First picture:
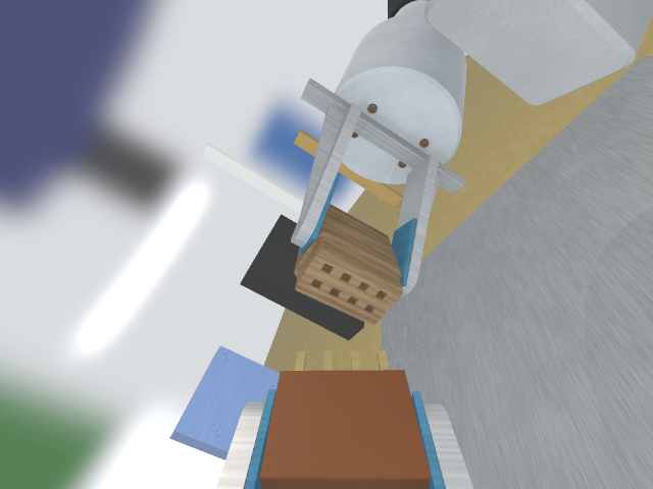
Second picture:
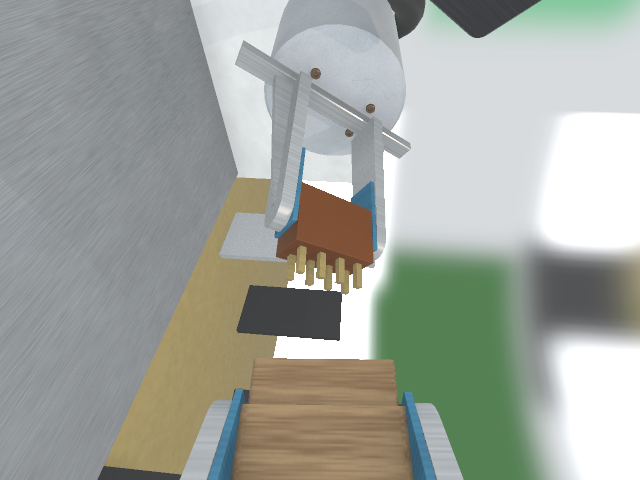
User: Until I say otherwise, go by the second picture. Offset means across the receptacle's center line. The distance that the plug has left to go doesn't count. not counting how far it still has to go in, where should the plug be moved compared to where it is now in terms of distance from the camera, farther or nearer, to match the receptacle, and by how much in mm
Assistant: nearer, 7 mm
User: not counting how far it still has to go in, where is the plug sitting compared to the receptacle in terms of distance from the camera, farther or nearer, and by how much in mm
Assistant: farther, 7 mm
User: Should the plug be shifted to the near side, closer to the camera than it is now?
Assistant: Yes
